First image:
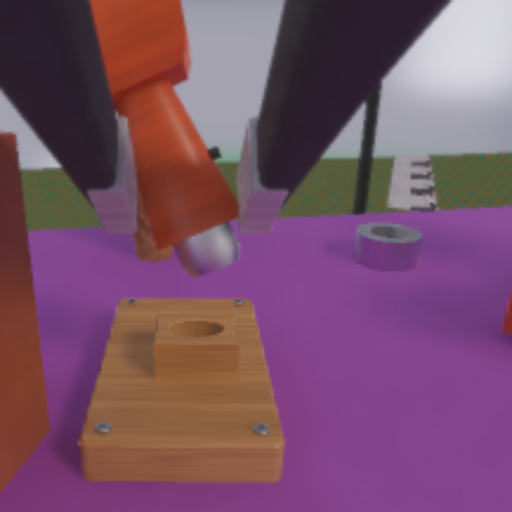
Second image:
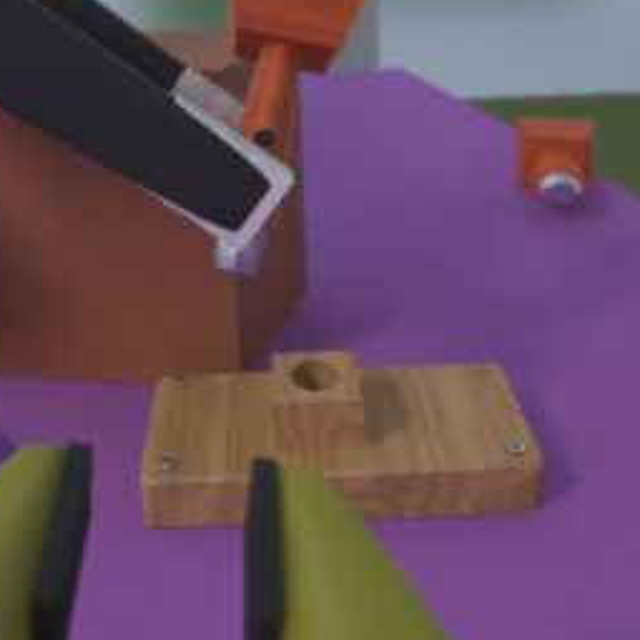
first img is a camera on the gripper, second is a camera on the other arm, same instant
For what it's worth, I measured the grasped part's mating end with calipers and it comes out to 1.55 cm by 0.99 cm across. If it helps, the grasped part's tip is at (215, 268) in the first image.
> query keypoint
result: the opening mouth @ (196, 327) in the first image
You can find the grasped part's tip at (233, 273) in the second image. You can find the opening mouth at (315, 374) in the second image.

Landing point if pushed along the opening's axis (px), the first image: (213, 356)
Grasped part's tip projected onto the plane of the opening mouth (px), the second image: (240, 386)
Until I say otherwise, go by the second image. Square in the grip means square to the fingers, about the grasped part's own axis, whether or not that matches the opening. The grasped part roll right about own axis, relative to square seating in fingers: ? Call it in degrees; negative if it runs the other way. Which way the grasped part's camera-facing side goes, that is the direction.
-3
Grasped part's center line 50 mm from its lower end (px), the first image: (135, 79)
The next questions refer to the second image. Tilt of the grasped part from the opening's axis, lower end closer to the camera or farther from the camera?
Closer
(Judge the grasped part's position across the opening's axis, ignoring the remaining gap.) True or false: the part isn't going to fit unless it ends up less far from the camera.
False
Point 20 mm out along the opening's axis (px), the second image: (313, 286)
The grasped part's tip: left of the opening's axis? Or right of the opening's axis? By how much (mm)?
Left, 16.0 mm
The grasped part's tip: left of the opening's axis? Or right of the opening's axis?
Left
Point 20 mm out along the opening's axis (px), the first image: (196, 264)
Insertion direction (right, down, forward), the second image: [0.05, 0.89, 0.45]
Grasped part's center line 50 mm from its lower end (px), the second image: (285, 37)
